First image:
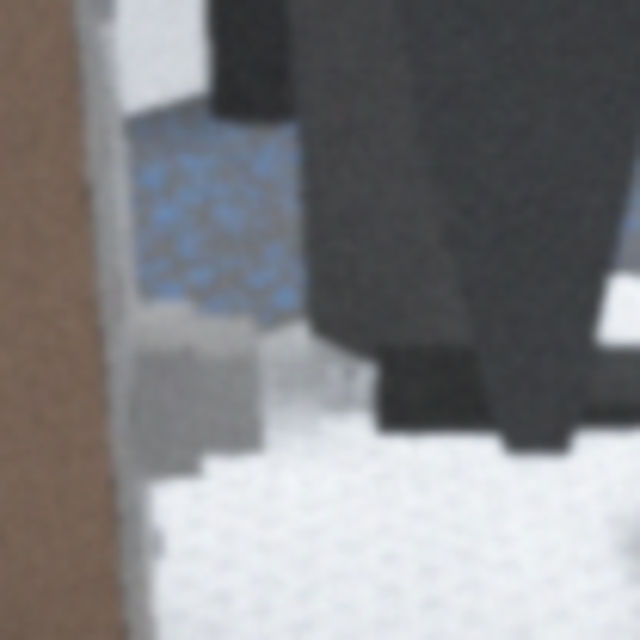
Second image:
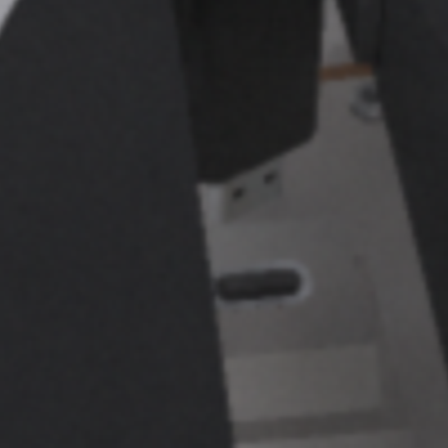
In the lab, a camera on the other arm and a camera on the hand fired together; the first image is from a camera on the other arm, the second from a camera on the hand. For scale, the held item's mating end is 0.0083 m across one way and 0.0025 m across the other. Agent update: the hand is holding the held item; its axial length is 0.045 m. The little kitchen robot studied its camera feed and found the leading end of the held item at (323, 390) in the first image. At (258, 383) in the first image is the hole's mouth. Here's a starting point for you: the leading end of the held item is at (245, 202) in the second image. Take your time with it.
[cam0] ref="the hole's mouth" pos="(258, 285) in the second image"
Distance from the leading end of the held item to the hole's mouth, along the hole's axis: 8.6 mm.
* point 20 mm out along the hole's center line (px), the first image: (407, 373)
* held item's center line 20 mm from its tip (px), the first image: (473, 388)
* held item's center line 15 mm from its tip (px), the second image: (251, 75)
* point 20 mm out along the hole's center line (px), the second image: (231, 121)
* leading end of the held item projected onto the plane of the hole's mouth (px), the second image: (256, 270)
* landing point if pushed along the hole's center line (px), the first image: (259, 394)

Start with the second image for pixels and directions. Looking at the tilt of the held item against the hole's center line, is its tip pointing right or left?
left

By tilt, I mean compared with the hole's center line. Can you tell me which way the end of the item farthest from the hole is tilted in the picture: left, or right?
Right

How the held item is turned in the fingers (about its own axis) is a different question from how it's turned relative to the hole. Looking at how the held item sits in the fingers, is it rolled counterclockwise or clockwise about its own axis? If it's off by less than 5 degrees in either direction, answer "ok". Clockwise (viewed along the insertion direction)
counterclockwise

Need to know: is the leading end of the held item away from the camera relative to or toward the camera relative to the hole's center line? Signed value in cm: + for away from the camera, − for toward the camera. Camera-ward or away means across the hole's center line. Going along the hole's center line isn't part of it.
0.15

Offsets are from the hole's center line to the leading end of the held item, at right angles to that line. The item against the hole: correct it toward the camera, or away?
toward the camera

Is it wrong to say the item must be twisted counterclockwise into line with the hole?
Yes

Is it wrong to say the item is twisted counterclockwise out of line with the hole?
No

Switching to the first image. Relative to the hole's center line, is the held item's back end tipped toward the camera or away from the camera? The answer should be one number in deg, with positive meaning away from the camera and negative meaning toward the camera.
-9.1

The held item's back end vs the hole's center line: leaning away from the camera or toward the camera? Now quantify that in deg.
9.1 degrees toward
